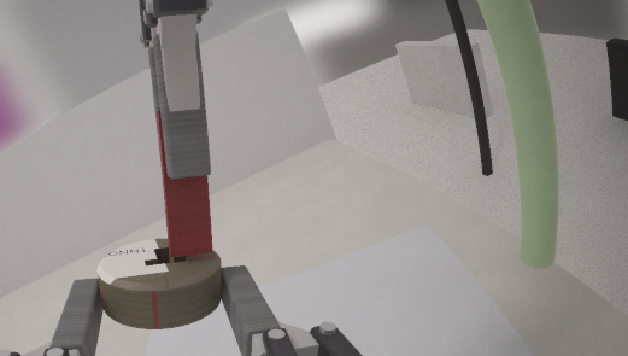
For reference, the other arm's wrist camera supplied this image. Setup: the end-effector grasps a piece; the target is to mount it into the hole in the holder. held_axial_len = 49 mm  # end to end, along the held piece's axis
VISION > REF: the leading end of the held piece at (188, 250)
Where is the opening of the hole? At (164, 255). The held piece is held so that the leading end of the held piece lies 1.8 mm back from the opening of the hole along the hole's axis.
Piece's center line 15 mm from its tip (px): (184, 208)
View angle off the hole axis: 68 degrees
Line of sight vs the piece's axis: 76 degrees
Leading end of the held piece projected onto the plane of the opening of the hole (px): (188, 254)
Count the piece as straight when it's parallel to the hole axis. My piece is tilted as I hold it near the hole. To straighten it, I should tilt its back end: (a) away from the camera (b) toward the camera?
b
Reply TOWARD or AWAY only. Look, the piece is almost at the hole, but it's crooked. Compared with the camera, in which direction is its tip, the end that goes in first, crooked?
TOWARD
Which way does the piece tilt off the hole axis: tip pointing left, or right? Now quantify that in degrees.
1 degree right
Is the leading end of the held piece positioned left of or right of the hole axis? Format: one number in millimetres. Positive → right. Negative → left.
8.7
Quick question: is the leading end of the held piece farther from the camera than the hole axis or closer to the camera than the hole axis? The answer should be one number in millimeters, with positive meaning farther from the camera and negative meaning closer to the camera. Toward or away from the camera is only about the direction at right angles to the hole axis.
-1.1
